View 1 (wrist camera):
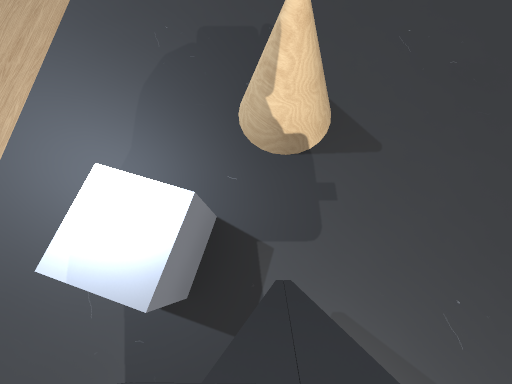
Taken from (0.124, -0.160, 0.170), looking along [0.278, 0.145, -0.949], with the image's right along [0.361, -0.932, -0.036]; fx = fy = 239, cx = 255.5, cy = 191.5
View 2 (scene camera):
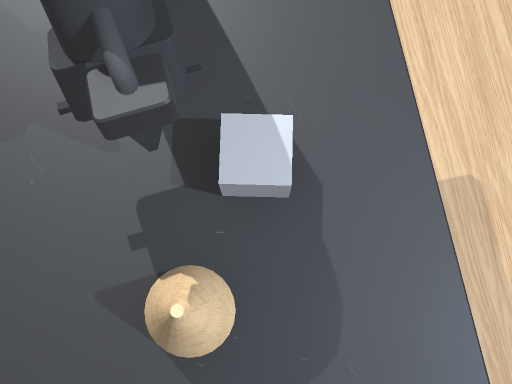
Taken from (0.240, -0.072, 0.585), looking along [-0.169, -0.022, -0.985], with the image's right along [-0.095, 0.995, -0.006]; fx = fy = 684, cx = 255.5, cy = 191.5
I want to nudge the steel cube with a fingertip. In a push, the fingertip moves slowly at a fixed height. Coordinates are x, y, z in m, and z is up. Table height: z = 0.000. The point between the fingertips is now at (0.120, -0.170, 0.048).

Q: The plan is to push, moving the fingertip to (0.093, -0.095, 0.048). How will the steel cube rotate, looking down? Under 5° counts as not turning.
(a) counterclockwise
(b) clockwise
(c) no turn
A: b

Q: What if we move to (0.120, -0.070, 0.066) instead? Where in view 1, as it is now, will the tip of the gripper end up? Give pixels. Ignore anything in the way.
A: (81, 203)

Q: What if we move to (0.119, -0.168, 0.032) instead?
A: (276, 284)

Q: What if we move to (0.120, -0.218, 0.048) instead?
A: (386, 327)

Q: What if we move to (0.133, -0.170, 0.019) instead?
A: (286, 262)
